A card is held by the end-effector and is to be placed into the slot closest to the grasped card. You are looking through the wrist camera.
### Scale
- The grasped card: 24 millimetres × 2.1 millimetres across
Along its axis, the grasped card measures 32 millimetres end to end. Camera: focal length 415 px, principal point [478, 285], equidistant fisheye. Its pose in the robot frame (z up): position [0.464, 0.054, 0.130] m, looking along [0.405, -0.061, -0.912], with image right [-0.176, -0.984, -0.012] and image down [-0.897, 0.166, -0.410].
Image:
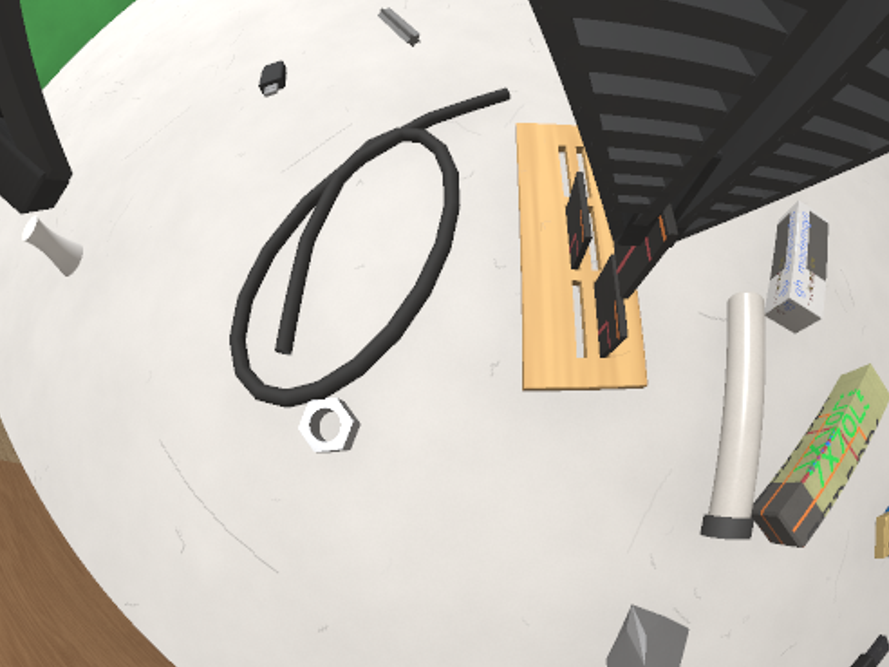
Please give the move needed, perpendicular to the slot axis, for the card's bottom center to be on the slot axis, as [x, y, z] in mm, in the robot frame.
[-6.9, 7.8, 0.0]
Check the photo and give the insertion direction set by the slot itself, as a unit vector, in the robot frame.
[0.00, 0.00, -1.00]
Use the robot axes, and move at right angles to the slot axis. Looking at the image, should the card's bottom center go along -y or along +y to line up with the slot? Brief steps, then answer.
Move right ≈ -6.4 mm, along [-0.18, -0.98, 0.00]
Move toward the bottom of the picture ≈ 8.2 mm, along [-0.98, 0.18, 0.00]
y: -6.4 × -0.98 + 8.2 × 0.18 = 7.7 mm
So: +y
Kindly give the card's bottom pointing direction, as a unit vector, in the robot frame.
[0.01, 0.00, -1.00]
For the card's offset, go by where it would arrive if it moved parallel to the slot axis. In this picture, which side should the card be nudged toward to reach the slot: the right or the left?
It should be nudged toward the left.
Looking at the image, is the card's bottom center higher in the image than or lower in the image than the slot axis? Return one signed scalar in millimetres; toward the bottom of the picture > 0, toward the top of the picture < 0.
-8.2
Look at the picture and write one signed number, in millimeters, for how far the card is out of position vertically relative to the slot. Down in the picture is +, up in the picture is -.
-8.2 mm
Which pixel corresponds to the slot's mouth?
[579, 318]
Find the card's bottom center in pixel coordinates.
[618, 257]
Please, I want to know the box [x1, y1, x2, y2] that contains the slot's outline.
[571, 280, 587, 358]
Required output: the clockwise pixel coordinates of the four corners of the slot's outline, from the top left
[571, 280], [581, 280], [587, 357], [576, 358]
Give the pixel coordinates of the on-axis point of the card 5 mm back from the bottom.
[624, 247]
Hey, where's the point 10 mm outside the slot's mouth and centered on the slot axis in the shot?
[587, 306]
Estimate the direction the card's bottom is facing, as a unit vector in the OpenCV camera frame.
[0.01, 0.40, 0.91]
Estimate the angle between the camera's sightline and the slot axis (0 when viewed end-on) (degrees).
23°
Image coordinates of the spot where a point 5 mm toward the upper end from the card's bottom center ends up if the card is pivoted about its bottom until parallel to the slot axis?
[624, 247]
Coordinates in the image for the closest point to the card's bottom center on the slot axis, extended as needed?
[599, 285]
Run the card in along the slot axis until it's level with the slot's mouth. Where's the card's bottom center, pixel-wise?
[596, 293]
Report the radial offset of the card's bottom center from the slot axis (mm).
10.4 mm
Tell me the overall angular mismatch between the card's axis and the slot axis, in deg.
0°
